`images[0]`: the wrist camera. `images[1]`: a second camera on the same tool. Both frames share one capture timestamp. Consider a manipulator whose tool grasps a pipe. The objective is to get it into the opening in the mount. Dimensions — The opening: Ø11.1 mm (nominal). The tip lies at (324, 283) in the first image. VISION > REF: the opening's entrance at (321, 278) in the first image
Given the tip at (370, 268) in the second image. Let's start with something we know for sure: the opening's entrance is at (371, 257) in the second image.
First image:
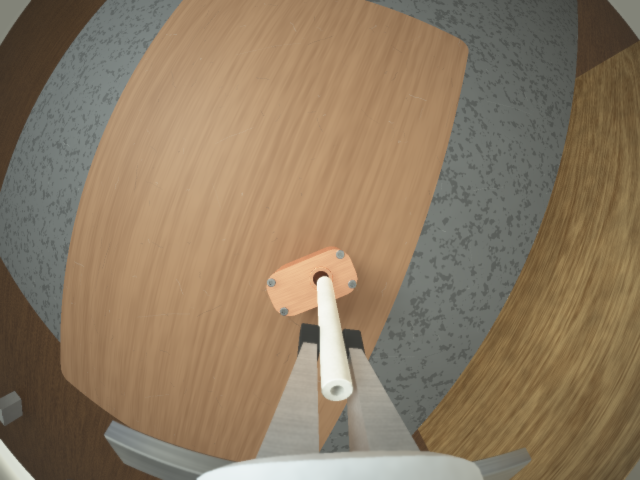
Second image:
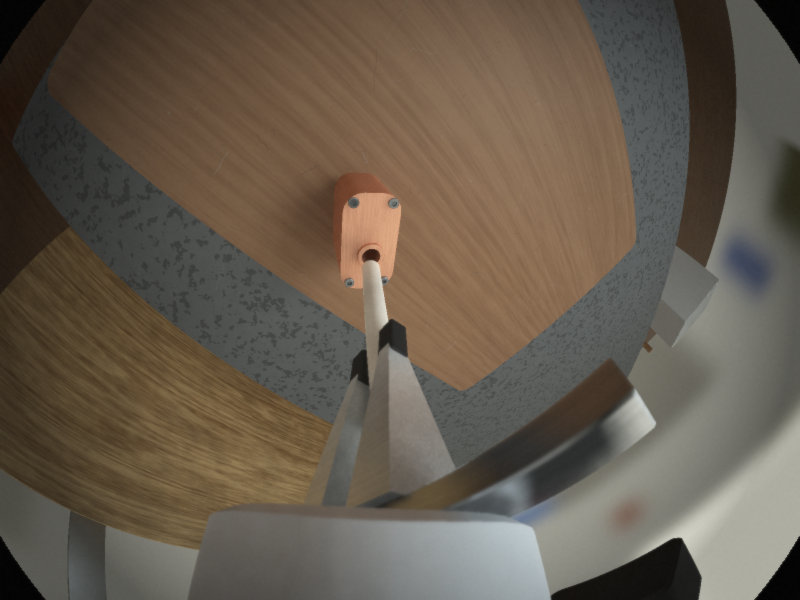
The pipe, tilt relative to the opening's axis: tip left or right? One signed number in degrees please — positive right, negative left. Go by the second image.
7
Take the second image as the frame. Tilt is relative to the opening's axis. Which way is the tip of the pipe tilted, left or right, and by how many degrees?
Right, 7 degrees
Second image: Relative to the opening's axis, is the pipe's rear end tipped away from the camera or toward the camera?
Toward
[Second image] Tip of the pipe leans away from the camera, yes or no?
Yes
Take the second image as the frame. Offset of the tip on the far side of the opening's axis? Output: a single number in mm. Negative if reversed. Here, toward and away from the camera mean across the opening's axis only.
0.4
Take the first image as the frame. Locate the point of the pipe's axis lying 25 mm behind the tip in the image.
(326, 298)
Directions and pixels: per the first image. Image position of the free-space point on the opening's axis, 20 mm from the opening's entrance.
(321, 284)
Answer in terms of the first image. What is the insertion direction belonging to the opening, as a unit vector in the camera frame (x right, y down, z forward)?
[-0.01, -0.02, 1.00]
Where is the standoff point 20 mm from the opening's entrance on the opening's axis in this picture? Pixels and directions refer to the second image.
(378, 275)
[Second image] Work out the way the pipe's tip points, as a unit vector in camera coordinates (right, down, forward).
[-0.14, -0.56, 0.82]
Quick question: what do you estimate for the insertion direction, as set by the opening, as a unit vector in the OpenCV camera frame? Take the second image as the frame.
[-0.29, -0.60, 0.75]
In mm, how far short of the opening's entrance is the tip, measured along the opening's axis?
10.0 mm
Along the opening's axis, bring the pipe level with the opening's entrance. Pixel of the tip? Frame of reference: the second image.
(367, 259)
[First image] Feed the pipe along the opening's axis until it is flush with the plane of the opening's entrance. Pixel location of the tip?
(324, 281)
